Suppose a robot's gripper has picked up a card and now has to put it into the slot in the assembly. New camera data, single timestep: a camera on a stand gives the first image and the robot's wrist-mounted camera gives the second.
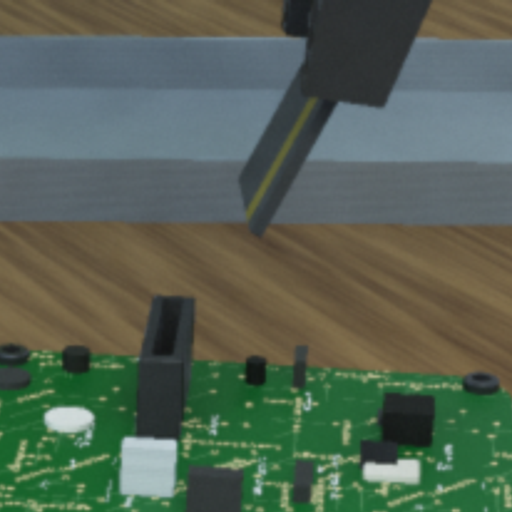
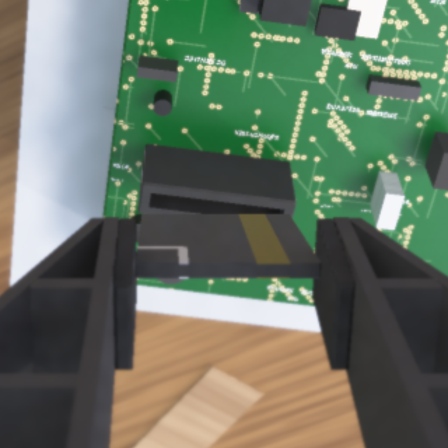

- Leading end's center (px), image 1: [249, 207]
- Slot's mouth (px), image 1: [168, 326]
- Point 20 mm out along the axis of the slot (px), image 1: [174, 208]
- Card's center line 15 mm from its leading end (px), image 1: [295, 125]
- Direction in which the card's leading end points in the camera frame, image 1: [-0.43, 0.77, 0.48]
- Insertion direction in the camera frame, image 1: [0.00, 0.87, 0.49]
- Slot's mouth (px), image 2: [216, 208]
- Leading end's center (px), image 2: [215, 220]
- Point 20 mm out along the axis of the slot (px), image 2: [218, 278]
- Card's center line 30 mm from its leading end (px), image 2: [227, 266]
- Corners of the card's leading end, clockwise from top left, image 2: [142, 214], [289, 214], [289, 227], [142, 227]
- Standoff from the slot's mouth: 19.9 mm
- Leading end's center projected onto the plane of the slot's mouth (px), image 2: [214, 154]
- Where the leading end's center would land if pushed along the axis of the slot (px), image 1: [241, 325]
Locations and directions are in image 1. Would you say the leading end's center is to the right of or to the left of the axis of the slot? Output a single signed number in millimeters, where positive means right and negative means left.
11.9
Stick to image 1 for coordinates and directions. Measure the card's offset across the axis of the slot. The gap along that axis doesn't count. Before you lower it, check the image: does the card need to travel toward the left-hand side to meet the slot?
Yes
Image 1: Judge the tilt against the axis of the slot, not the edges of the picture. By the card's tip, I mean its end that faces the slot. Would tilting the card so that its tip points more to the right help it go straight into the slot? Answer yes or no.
yes
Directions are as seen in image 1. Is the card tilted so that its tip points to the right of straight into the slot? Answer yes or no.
no
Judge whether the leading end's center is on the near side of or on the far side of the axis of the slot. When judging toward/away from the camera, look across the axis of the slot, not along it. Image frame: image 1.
Far side
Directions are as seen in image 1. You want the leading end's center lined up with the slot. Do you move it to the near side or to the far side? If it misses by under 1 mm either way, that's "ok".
Near side
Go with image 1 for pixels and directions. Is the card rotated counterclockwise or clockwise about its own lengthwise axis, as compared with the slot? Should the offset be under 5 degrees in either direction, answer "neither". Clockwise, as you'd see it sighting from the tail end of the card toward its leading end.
Counterclockwise
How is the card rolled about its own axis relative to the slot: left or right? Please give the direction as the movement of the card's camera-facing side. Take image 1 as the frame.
Right
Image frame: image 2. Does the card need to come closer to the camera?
No.
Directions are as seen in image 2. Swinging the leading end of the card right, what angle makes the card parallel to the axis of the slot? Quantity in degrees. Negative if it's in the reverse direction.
2.6
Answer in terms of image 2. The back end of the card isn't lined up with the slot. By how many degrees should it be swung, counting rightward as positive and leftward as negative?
-2.6°
